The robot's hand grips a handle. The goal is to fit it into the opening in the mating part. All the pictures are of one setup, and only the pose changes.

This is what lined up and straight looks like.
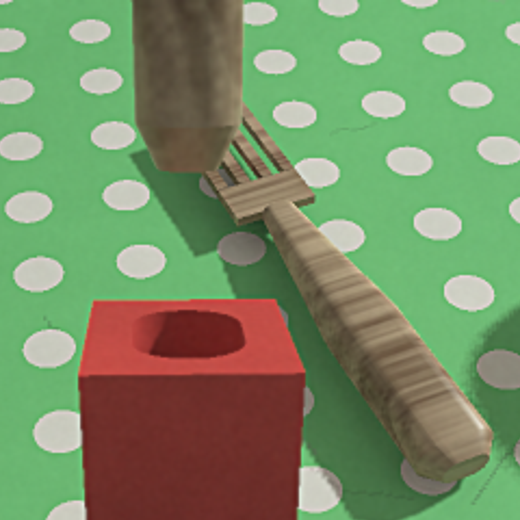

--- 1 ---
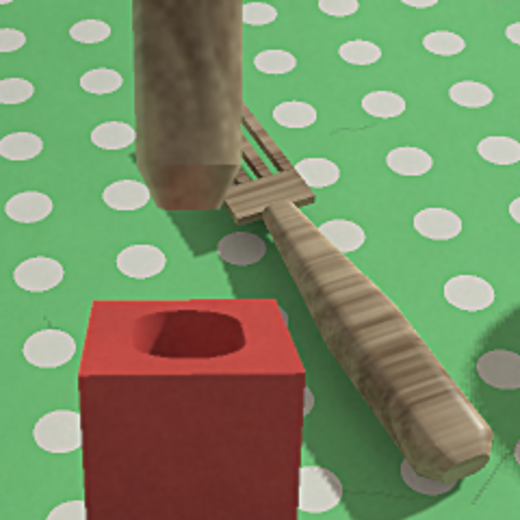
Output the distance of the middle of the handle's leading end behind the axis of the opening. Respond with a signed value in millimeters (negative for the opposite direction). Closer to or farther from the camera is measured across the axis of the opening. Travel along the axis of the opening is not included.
+5.1
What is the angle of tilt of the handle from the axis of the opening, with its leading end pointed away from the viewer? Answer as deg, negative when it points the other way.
-7.2
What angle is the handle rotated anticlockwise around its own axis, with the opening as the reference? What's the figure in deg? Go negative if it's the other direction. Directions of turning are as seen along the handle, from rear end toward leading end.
+6.3
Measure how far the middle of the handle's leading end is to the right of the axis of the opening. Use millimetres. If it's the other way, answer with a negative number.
0.0

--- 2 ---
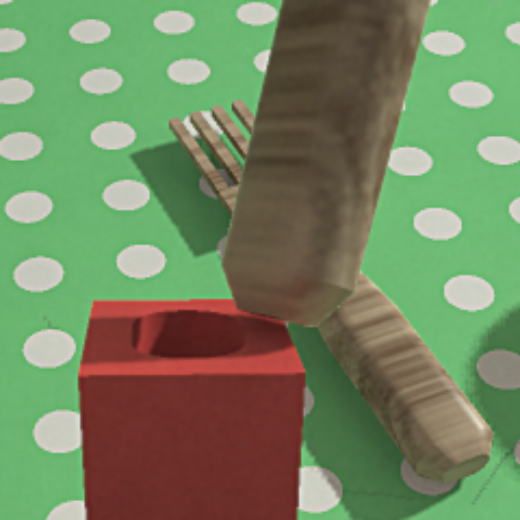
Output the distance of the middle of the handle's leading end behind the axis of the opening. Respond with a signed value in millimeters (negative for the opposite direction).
+0.7
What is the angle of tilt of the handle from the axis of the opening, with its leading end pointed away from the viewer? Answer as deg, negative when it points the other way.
-16.1
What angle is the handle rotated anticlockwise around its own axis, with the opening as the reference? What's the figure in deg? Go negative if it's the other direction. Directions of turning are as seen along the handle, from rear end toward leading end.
+30.3
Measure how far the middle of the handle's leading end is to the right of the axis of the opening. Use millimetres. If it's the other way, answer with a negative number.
+8.9

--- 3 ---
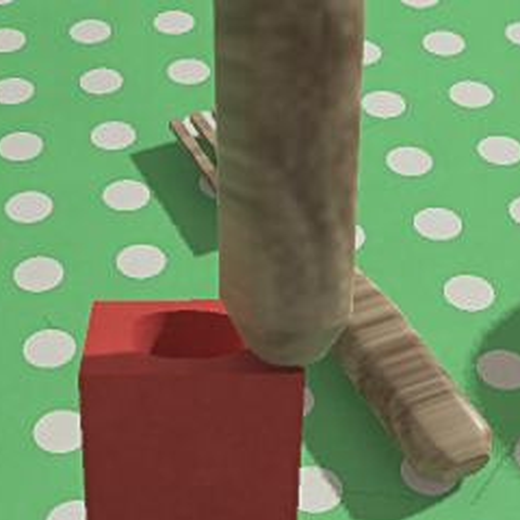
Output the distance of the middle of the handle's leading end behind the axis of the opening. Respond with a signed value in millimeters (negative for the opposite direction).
-9.6
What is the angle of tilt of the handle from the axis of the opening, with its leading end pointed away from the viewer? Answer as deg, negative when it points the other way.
+1.2
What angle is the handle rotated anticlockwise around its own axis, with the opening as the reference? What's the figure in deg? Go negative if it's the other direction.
+15.3
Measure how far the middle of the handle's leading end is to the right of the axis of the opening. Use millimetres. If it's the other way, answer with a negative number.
+9.3
